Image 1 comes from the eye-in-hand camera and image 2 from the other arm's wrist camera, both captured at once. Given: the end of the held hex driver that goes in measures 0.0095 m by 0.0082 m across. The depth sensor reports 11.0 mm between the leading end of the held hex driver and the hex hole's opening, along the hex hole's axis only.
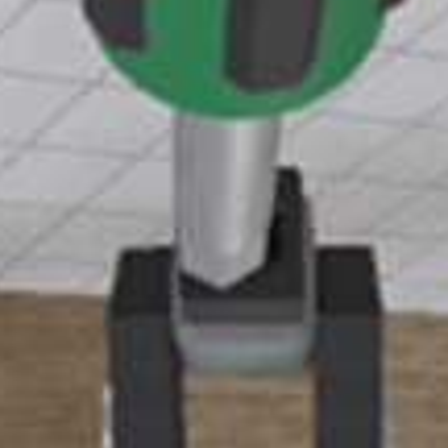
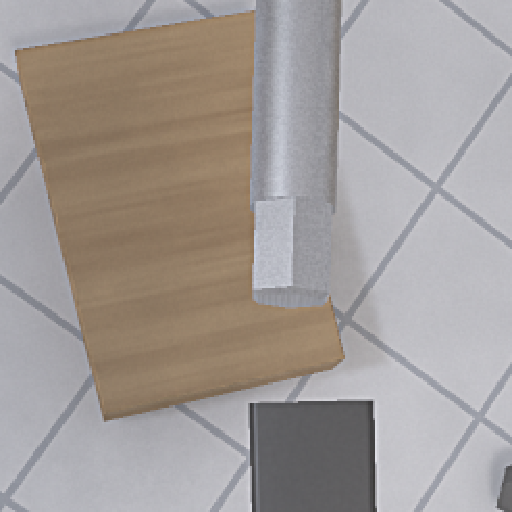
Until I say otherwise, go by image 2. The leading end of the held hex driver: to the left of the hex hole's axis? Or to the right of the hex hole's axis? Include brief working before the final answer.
Tip at [290, 300], hex hole at [311, 403]
Gap along the axis ≈ 11.0 mm
Pushed straight in, it lands at [293, 402]
Its miss has a component of 18.0 px left
Scale that way ≈ 9.03 px/mm
Offset = 18.0 / 9.03 = 2.0 mm
Answer: Left
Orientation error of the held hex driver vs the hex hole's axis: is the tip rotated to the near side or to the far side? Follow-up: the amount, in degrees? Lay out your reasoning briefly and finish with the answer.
Tip at [290, 300]
20 mm back along its center line: [295, 118]
If it were straight, that would be at [285, 113]
The difference has a component of 4.1 px to the far side
At about 2.61 px/mm, that's 4.1 / 2.61 = 1.6 mm
Its back end leans asin(1.6 / 20) = 5° that way, so its tip points to the near side
Answer: 5° to the near side
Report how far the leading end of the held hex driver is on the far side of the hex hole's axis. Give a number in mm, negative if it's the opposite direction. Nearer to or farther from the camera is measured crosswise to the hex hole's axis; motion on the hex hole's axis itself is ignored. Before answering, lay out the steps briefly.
Image 2: tip at [290, 300], hex hole at [311, 403]
Image 1: tip at [219, 245], hex hole at [241, 232]
Let g be the gap along the axis, d the offset away from image 2's camera, and s the offset to the right in image 2
s ≈ -2.0 mm
In image 2 it looks 11.1 mm out along the axis: 1.0 g - 0.03 d = 11.1
In image 1 it looks -1.1 mm out along the axis: 0.27 g + 0.96 d - 0.06 s = -1.1
Solving: g = 11.0 mm, d = -4.4 mm
Answer: -4.4
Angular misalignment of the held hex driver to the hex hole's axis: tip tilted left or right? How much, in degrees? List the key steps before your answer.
Tip at [290, 300]
20 mm back along its center line: [295, 118]
If it were straight, that would be at [285, 113]
The difference has a component of 10.1 px right
At about 9.22 px/mm, that's 10.1 / 9.22 = 1.1 mm
Its back end leans asin(1.1 / 20) = 3° that way, so its tip points left
Answer: 3° left
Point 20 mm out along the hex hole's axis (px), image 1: [236, 176]
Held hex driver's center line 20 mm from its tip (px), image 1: [224, 170]
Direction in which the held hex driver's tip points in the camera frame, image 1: [0.00, 0.47, 0.88]
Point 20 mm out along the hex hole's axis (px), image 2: [306, 224]
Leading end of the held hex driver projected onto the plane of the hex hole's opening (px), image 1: [223, 272]
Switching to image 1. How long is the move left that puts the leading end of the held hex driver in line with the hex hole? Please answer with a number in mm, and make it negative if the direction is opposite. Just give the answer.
-2.4
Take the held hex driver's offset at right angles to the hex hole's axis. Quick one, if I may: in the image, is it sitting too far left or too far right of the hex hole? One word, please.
left
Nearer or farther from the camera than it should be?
nearer
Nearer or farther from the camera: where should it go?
farther
